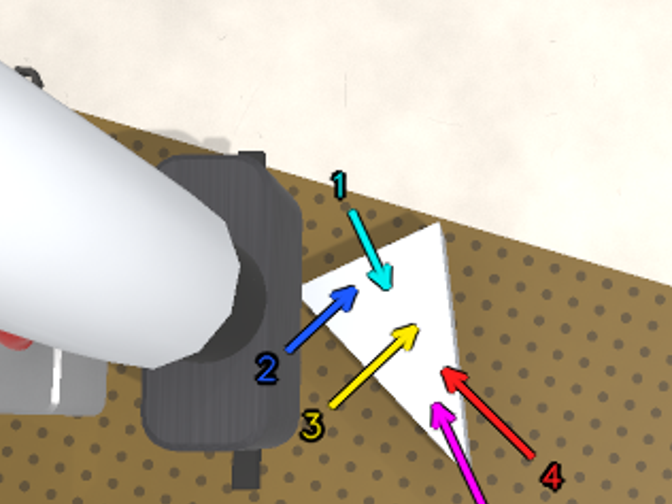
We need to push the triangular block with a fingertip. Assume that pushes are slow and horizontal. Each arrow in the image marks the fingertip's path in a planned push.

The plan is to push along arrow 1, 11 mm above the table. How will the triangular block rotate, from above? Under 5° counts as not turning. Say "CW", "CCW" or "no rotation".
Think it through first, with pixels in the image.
The push goes from (352, 212) to (386, 286).
In the image, it goes mostly down.
The center of mass is at (404, 332).
The push's line passes through the center of mass.
Pushing down, through the center of mass, slides it with almost no turn.
Answer: no rotation
